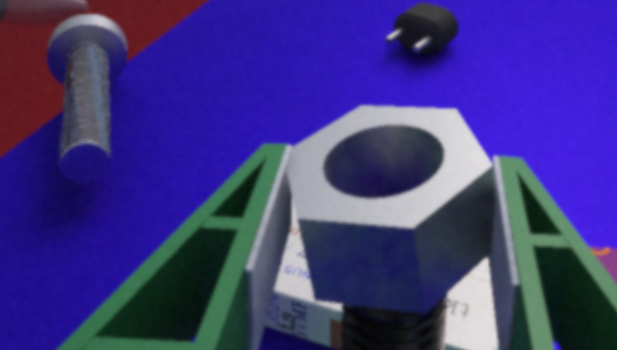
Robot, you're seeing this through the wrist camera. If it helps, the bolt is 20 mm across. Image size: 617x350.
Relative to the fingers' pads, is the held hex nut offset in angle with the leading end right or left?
right
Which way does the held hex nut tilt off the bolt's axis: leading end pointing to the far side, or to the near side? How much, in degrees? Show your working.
Leading end at (396,238)
10 mm back along its center line: (388,192)
If it were straight, that would be at (397,191)
The difference has a component of 0.7 px to the near side
At about 3.61 px/mm, that's 0.7 / 3.61 = 0.2 mm
Its top leans asin(0.2 / 10) = 1° that way, so its leading end points to the far side
=> far side, 1 deg
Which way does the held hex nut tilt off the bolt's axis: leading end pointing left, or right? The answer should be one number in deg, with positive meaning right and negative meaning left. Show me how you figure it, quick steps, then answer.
Leading end at (396,238)
10 mm back along its center line: (388,192)
If it were straight, that would be at (397,191)
The difference has a component of 8.9 px left
At about 5.81 px/mm, that's 8.9 / 5.81 = 1.5 mm
Its top leans asin(1.5 / 10) = 9° that way, so its leading end points right
=> 9
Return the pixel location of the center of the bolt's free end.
(395,278)
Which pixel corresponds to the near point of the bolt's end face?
(394,316)
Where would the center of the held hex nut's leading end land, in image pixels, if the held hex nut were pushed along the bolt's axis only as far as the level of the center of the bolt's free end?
(394,278)
